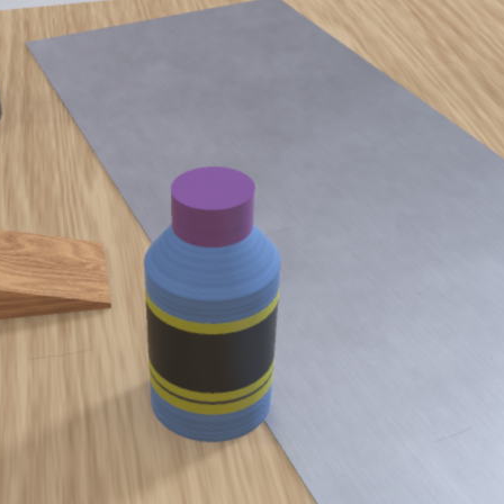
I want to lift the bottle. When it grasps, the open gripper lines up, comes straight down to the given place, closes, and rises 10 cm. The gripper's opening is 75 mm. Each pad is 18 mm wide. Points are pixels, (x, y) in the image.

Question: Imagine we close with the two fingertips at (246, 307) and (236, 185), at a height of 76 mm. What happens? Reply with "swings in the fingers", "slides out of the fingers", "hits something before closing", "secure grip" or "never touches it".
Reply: secure grip
